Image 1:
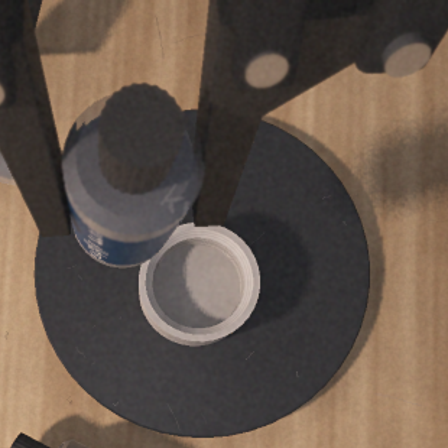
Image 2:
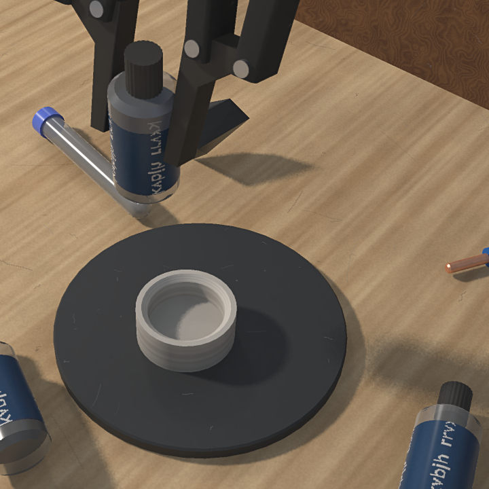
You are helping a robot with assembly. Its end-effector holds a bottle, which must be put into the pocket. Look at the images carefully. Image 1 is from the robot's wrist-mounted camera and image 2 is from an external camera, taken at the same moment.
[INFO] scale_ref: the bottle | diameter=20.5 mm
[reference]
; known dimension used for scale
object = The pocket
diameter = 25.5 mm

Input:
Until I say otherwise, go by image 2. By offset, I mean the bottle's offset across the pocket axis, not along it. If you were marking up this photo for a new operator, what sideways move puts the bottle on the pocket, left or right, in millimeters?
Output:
Right, 12.3 mm
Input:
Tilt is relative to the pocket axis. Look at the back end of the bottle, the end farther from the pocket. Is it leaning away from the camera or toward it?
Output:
Toward it
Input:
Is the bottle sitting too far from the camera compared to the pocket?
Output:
Yes
